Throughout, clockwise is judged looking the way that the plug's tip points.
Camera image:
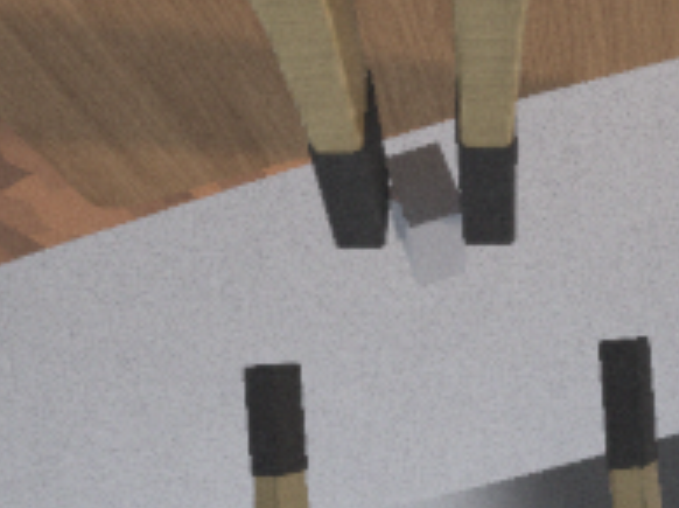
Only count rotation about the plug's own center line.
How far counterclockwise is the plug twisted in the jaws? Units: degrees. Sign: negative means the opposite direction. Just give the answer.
18
